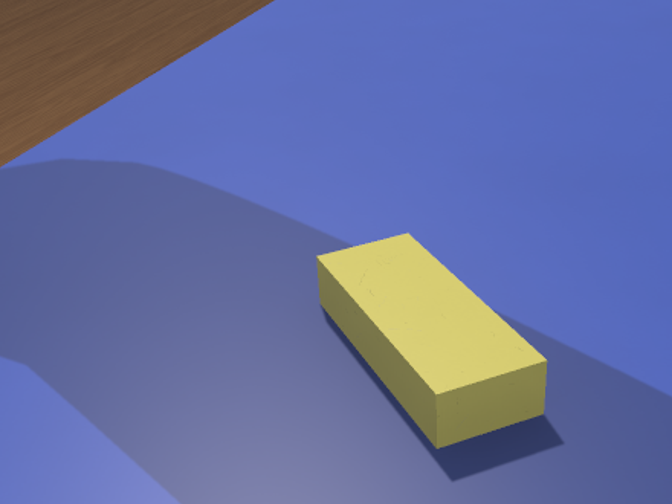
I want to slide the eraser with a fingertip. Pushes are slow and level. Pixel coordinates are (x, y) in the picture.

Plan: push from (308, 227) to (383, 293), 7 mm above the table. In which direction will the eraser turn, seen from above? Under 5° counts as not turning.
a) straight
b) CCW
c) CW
a
